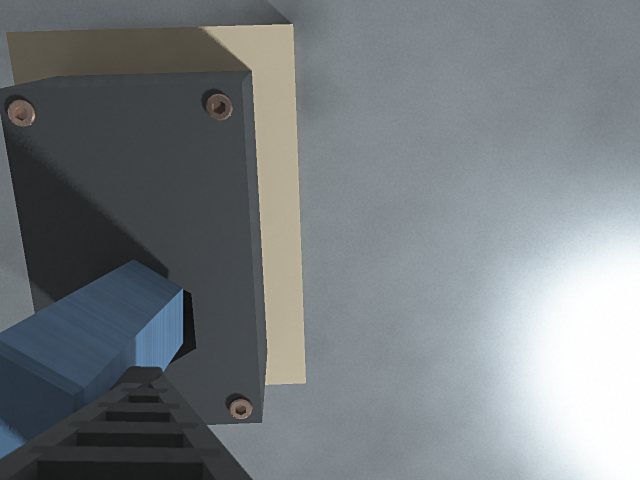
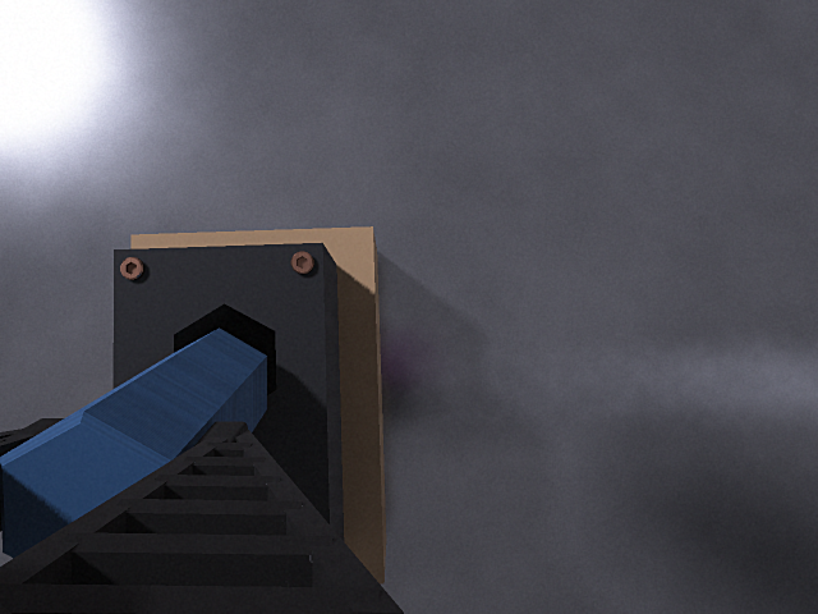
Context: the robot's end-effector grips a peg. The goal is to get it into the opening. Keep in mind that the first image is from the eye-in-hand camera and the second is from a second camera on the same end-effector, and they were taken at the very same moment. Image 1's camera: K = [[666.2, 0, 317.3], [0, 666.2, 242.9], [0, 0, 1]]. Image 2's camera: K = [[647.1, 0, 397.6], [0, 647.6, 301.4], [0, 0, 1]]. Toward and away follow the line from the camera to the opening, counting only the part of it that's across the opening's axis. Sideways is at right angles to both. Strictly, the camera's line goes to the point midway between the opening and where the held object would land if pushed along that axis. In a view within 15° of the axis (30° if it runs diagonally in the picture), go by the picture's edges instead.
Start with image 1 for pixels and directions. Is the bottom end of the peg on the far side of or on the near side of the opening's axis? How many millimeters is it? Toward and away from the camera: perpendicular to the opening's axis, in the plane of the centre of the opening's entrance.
Near side, 4.0 mm

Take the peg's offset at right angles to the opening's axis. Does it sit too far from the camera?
No.

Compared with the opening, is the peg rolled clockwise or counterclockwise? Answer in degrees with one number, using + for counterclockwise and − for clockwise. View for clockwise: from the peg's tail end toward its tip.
-3

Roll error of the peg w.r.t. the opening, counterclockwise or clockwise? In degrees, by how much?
Clockwise, 3 degrees

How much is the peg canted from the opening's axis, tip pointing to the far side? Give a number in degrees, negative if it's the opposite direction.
10

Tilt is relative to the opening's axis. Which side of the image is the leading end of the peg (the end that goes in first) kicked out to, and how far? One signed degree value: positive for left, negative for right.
-6°

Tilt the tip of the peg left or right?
Left

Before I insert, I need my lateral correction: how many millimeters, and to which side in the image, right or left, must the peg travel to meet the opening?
2.5 mm, right

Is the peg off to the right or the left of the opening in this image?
The left
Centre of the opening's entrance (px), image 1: [141, 323]
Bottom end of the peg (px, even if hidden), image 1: [135, 313]
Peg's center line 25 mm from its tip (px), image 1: [106, 339]
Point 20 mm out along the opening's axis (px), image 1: [123, 359]
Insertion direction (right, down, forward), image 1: [-0.04, -0.31, 0.95]
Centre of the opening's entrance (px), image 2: [225, 362]
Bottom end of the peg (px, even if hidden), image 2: [220, 380]
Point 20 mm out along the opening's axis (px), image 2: [202, 362]
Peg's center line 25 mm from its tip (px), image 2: [192, 407]
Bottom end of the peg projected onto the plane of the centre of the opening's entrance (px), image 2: [225, 380]
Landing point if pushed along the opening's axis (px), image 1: [139, 306]

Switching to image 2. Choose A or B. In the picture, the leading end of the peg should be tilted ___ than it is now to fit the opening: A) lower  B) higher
A

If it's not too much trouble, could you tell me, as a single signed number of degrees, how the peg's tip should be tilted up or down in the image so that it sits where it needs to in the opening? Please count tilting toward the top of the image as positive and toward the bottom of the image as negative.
-11°
